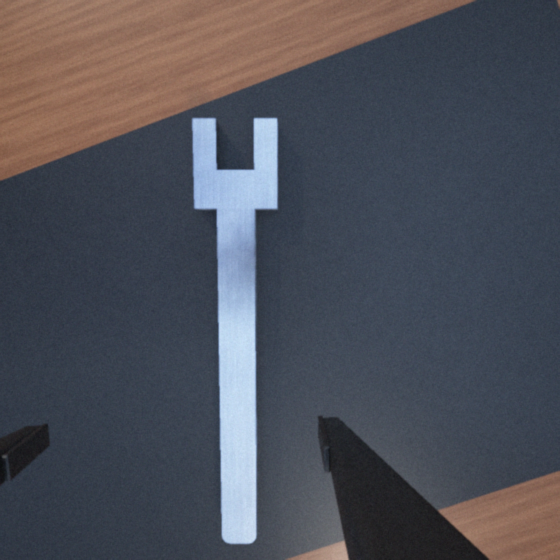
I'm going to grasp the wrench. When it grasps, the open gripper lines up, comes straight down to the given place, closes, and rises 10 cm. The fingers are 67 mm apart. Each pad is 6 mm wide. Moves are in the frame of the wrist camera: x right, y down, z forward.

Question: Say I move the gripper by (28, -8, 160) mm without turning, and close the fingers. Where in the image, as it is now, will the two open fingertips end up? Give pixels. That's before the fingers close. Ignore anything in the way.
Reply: (236, 326) and (337, 323)

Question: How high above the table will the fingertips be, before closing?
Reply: 7 mm

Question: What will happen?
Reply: A finger hits the wrench on the way in.

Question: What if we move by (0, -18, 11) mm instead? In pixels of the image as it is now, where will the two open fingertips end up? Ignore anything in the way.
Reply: (73, 352) and (313, 344)

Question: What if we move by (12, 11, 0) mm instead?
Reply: (97, 477) and (366, 470)

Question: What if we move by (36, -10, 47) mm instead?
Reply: (221, 357) and (401, 351)

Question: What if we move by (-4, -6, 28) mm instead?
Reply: (87, 380) and (295, 373)
